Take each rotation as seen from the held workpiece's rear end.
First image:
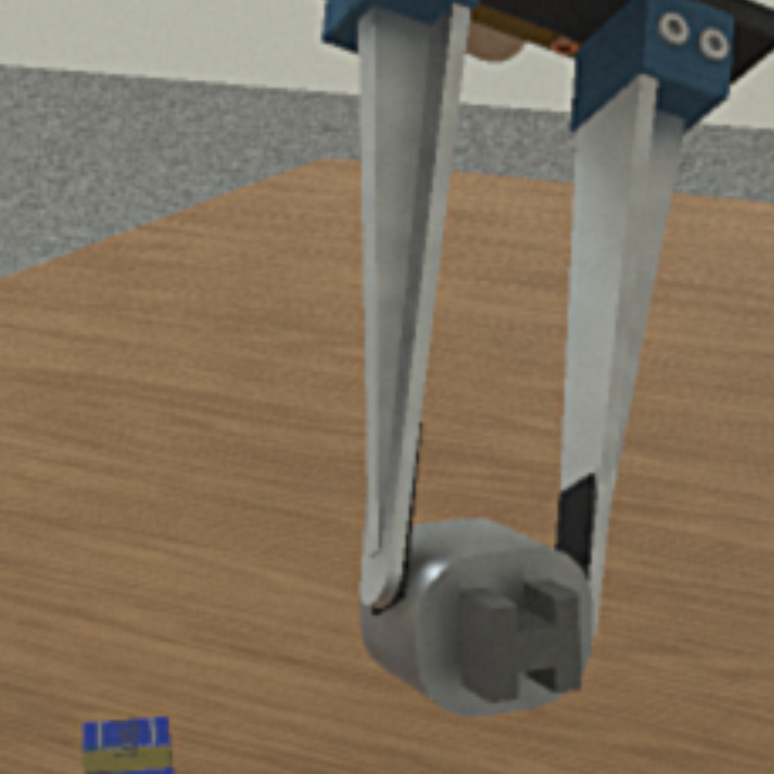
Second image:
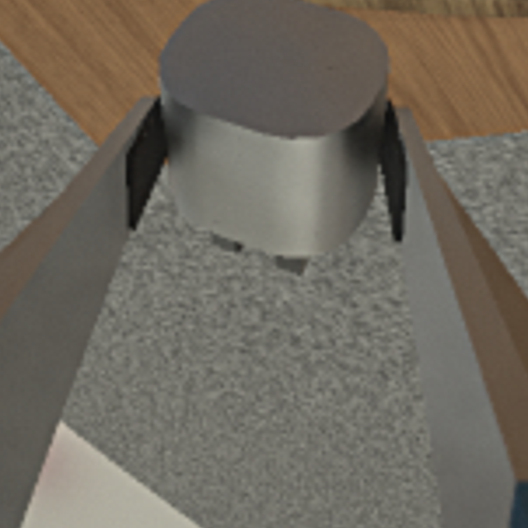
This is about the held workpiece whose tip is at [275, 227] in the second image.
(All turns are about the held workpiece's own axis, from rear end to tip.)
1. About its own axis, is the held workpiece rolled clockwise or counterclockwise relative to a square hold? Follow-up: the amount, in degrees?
21° clockwise
